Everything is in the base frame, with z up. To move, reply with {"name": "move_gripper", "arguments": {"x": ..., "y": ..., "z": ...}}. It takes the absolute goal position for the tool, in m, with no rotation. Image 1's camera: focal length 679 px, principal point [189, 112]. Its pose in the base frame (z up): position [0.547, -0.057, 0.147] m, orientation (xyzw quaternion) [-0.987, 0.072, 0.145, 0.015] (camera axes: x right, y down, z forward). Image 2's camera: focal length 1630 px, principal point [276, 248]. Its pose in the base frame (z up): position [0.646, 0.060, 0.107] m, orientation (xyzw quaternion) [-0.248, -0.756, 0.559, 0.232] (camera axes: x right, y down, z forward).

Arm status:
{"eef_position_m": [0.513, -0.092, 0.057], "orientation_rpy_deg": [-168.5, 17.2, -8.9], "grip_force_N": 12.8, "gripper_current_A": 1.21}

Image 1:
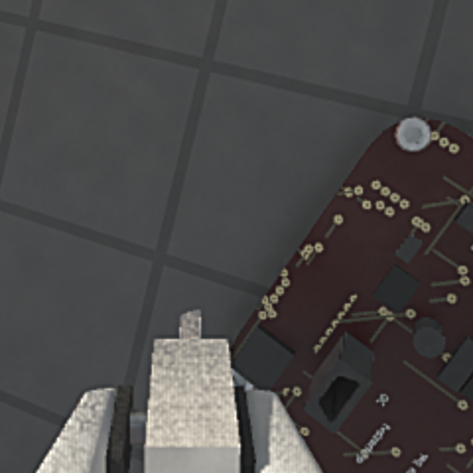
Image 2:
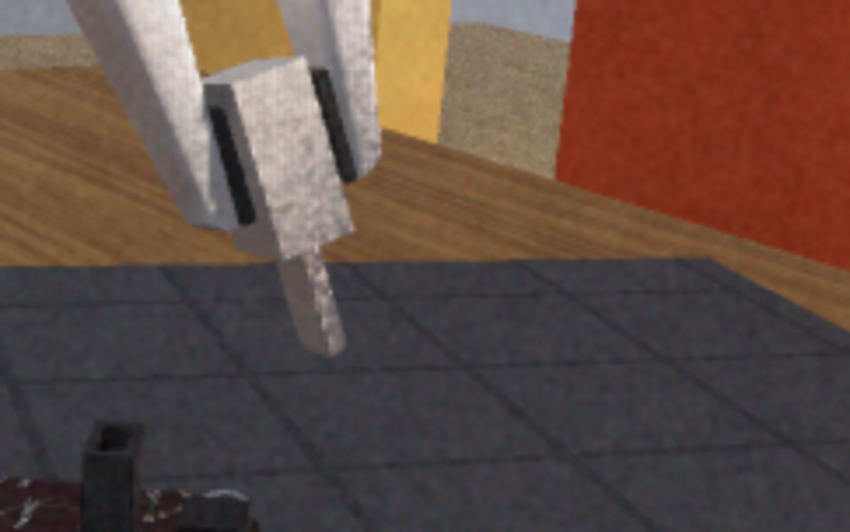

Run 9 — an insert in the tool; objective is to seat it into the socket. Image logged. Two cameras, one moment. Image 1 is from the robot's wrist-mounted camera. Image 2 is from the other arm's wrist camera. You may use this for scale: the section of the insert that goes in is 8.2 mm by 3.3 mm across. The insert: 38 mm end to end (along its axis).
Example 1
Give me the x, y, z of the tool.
[0.513, -0.092, 0.057]
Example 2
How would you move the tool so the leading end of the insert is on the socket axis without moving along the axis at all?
{"name": "move_gripper", "arguments": {"x": 0.533, "y": -0.109, "z": 0.057}}
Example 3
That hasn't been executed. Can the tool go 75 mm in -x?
{"name": "move_gripper", "arguments": {"x": 0.438, "y": -0.092, "z": 0.057}}
